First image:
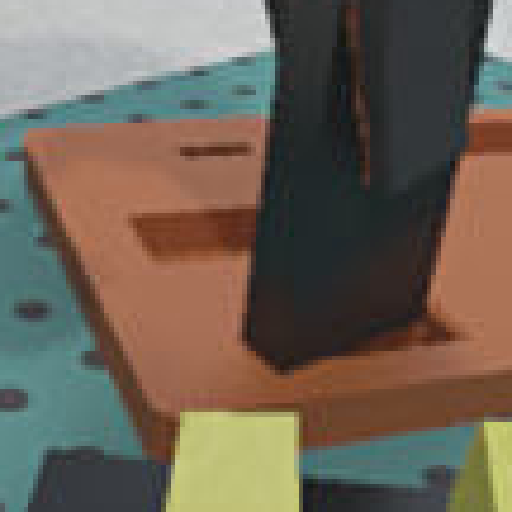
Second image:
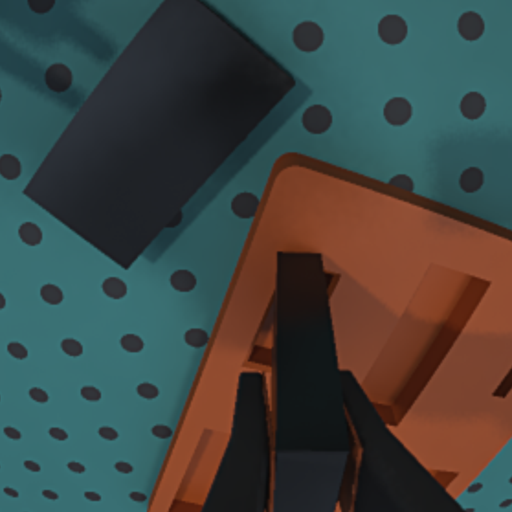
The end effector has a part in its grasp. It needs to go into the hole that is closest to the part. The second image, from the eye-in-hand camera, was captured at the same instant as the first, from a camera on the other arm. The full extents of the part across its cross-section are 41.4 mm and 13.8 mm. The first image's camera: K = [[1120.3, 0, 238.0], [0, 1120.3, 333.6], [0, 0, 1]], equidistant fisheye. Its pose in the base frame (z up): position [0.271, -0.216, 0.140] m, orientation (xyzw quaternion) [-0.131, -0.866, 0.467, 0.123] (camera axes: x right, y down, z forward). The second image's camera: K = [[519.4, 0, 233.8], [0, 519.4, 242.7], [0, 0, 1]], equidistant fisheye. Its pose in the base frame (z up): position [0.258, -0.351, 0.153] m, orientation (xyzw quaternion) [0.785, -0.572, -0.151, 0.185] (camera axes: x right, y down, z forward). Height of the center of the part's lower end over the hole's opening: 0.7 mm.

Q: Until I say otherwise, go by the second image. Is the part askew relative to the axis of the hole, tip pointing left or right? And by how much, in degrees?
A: 2° right

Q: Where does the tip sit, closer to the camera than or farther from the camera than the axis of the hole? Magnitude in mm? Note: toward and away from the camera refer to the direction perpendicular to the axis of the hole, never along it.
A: 6.5 mm closer

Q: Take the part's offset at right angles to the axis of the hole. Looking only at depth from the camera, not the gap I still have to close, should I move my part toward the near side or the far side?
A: Toward the far side.

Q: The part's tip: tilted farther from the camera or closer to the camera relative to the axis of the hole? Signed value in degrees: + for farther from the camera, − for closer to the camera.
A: 1

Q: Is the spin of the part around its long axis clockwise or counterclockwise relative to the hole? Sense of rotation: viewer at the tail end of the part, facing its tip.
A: counterclockwise

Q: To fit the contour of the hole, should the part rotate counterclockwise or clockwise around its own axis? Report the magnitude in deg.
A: 18° clockwise

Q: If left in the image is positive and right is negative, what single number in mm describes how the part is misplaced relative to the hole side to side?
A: -2.5 mm

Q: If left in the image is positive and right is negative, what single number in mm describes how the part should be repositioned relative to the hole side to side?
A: +2.5 mm
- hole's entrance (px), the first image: (361, 329)
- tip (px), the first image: (334, 331)
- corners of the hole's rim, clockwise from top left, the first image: (258, 321), (430, 301), (462, 336), (284, 360)
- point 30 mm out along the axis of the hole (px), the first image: (382, 205)
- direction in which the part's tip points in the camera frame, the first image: [-0.11, 0.82, 0.57]
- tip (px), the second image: (295, 307)
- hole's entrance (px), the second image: (289, 323)
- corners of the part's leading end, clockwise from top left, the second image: (276, 251), (321, 252), (310, 357), (271, 356)
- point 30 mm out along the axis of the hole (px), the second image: (295, 384)
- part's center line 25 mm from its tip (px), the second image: (297, 356)
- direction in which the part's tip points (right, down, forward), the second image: [0.07, -0.45, 0.89]
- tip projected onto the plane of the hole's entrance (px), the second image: (294, 306)
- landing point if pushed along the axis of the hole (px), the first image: (334, 334)

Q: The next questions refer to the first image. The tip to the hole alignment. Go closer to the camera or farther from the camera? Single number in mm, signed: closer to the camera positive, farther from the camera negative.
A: -4.0

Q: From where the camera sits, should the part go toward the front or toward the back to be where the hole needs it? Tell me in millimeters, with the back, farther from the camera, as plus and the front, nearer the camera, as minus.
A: +4.0 mm
